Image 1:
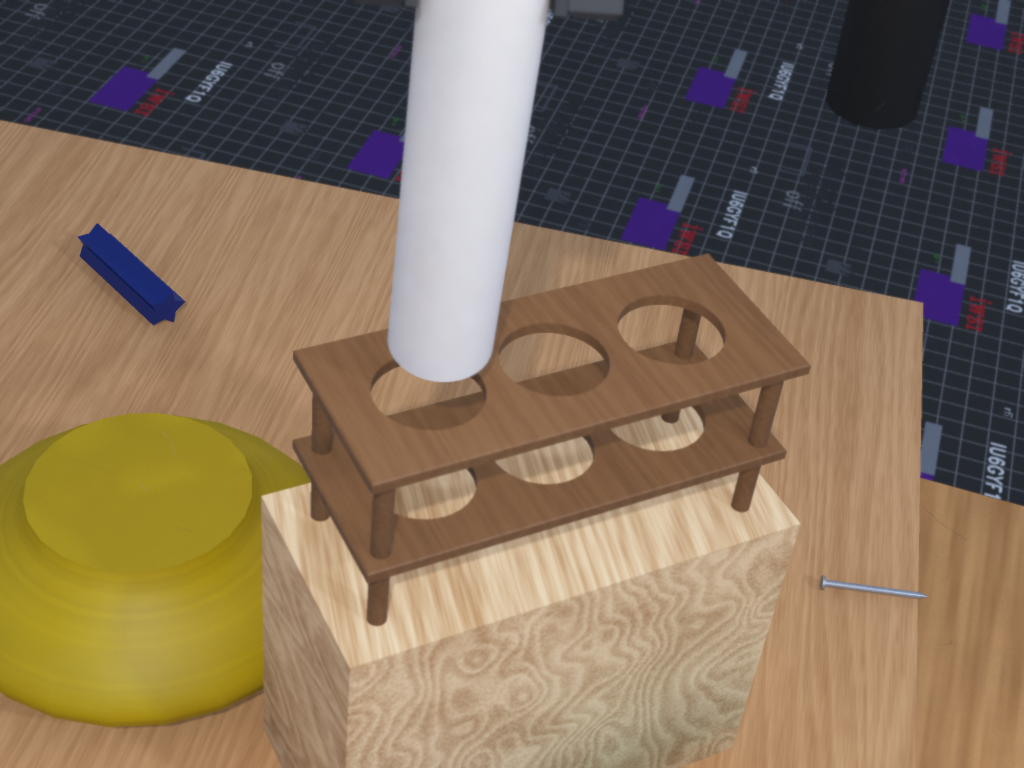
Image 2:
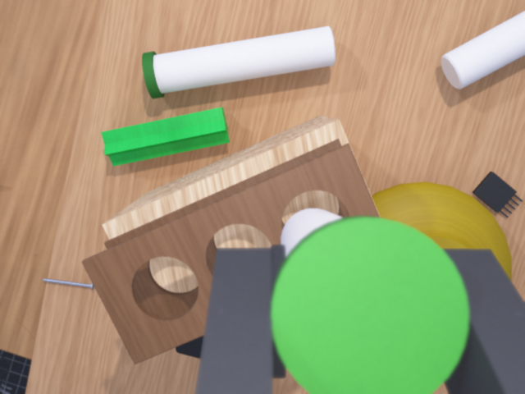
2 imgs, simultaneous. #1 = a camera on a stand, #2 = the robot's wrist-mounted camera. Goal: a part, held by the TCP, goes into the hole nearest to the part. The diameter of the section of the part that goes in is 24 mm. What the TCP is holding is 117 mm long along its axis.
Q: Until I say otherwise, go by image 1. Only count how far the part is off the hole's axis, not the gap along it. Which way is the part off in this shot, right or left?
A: It's off to the right.
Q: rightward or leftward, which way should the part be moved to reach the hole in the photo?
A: leftward
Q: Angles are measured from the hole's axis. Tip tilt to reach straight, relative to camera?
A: 9.2° toward the camera.
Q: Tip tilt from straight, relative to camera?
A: 9.2° away from the camera.
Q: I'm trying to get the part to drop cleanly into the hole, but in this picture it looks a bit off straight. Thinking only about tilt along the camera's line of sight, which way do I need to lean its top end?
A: Away from the camera
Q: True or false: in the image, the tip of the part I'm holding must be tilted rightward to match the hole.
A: True
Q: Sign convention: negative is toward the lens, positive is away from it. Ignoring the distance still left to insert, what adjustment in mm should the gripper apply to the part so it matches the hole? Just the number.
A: -4
